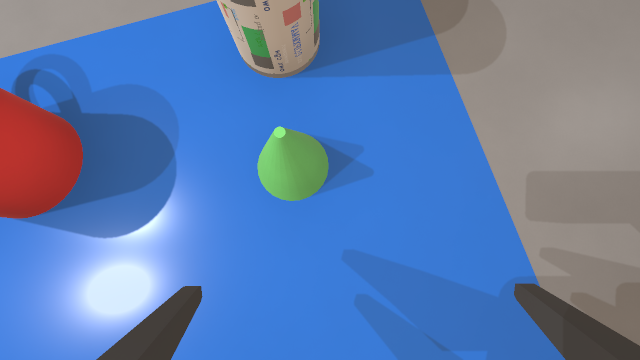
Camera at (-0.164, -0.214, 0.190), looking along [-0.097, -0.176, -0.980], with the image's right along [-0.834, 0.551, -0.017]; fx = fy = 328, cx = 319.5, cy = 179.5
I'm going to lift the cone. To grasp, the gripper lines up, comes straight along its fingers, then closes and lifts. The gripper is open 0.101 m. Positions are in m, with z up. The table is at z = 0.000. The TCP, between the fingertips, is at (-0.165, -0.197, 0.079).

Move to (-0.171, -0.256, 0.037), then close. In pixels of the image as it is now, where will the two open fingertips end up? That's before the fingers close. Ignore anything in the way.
(184, 166) and (393, 163)

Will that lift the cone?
No.

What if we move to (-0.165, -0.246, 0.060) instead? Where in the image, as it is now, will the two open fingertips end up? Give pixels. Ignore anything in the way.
(160, 178) and (408, 175)

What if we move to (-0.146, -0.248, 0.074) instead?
(91, 195) and (370, 192)

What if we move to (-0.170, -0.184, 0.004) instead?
(271, 287) and (458, 285)

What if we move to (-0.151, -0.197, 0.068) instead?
(178, 309) and (465, 307)

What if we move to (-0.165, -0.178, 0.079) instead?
(230, 342) and (553, 340)
